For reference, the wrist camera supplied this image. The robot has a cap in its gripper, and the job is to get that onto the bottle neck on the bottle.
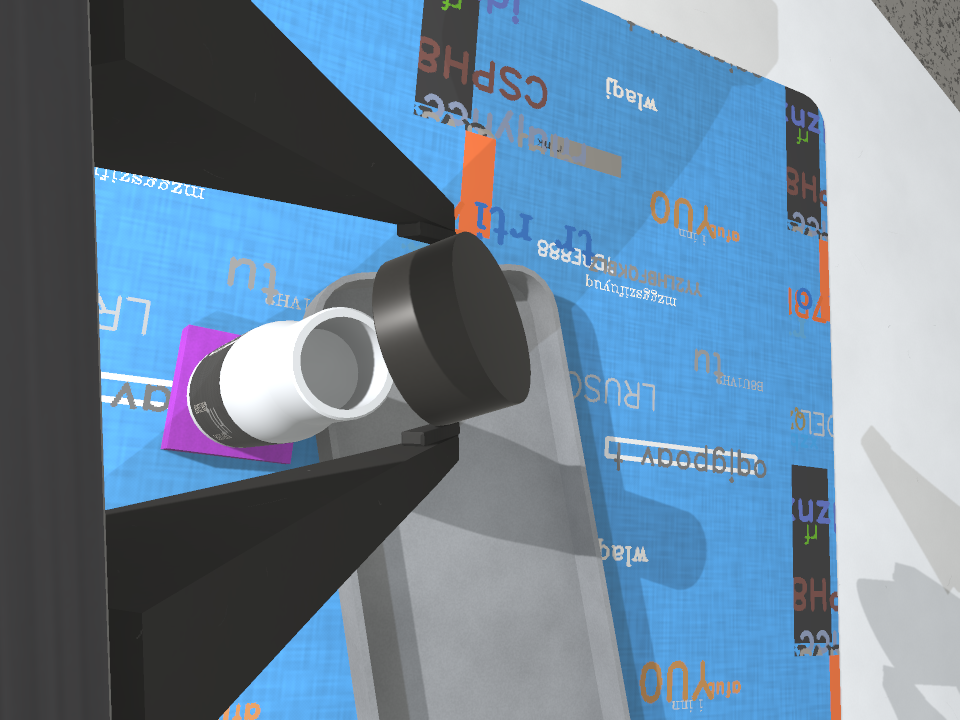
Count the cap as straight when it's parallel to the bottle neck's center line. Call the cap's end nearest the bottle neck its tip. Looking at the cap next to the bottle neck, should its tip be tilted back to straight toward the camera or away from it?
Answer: Its tip should be tilted back away from the camera.
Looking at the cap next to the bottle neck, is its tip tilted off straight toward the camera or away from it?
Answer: Its tip is tilted off toward the camera.
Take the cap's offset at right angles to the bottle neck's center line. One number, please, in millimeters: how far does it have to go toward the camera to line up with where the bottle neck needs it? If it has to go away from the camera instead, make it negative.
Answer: -5.7 mm
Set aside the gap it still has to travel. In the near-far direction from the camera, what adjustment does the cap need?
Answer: Move it farther from the camera.
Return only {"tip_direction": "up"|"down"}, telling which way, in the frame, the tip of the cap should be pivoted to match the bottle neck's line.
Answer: {"tip_direction": "up"}
